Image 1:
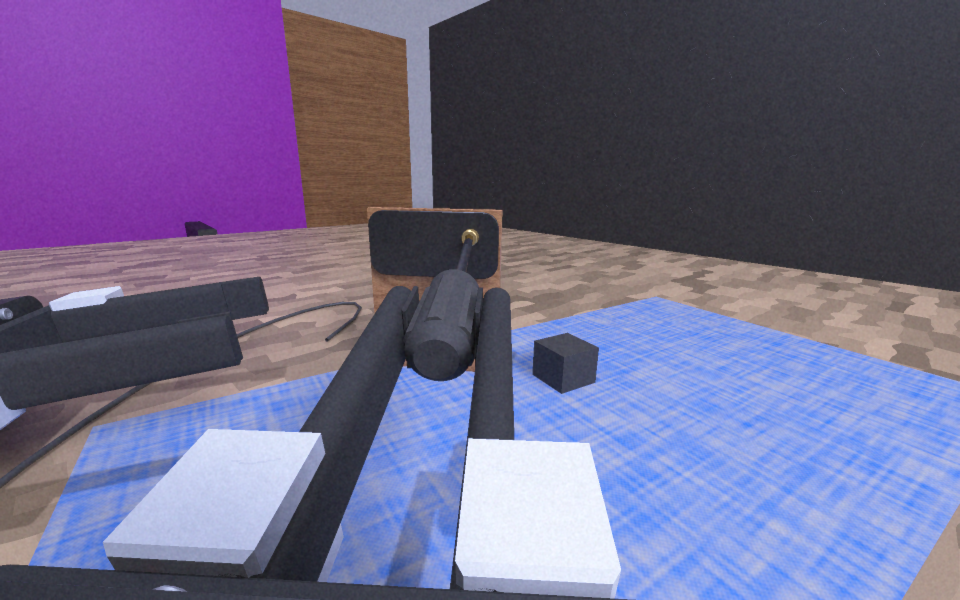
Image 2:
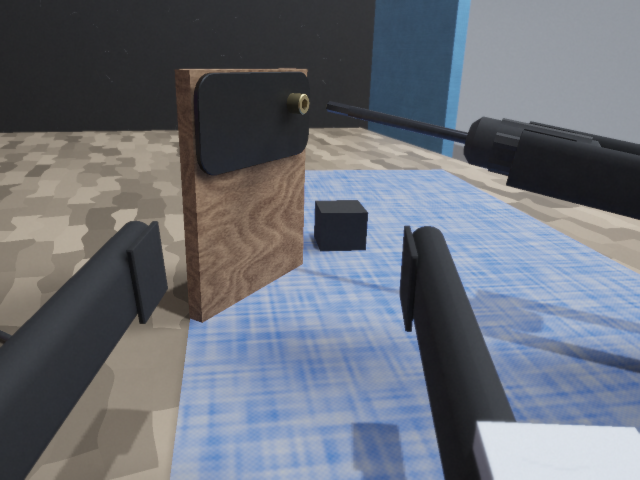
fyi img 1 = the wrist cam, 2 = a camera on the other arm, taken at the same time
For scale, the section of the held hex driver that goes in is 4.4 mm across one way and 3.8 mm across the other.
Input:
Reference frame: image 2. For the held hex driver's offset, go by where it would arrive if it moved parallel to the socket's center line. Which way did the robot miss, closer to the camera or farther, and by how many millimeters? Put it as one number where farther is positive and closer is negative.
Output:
+2 mm
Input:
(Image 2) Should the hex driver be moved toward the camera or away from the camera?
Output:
toward the camera
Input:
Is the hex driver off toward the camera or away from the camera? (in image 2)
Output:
away from the camera
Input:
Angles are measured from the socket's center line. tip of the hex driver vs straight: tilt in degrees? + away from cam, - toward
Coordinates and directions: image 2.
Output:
-6°
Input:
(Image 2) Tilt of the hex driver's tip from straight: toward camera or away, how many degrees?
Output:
Toward, 6°
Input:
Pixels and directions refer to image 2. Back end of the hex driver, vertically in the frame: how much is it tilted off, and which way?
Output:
7°, down
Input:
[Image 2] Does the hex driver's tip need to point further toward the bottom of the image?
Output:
Yes
